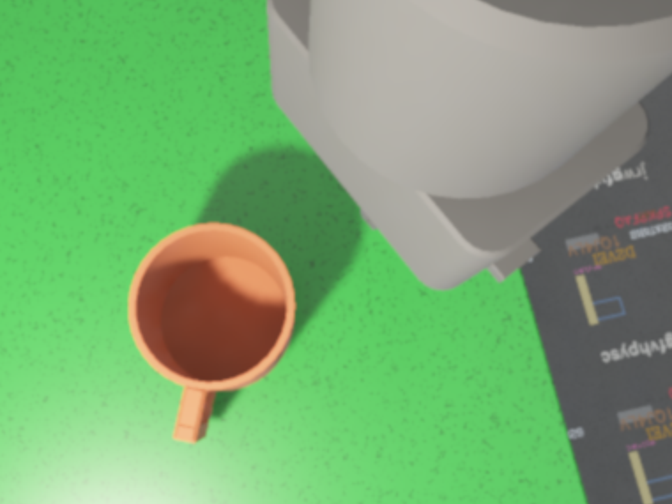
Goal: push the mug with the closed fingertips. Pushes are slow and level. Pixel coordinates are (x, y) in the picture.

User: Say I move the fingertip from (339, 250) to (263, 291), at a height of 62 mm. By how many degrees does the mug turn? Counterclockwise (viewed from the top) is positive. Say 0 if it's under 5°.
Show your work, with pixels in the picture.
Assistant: In the picture, it goes mostly left.
The center of mass is at (217, 324). Projected to the push's height, it's at (213, 320).
The push's line passes through the center of mass.
Pushing left, through the center of mass, slides it with almost no turn.
Answer: 0
